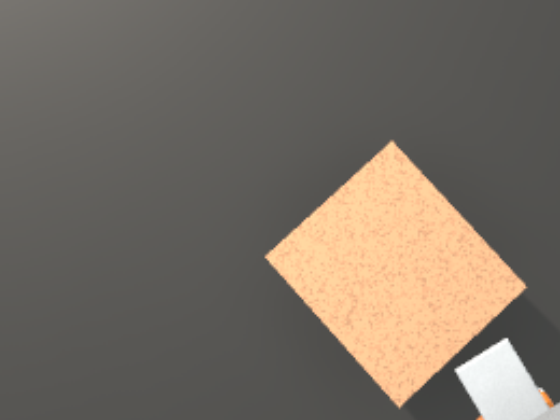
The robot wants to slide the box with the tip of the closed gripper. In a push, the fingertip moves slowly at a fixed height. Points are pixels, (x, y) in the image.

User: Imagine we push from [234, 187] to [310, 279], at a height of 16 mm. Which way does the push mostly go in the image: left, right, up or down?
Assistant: down

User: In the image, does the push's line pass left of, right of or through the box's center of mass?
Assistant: Left of it

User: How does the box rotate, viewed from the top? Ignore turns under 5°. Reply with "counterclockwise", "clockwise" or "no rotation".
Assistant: counterclockwise
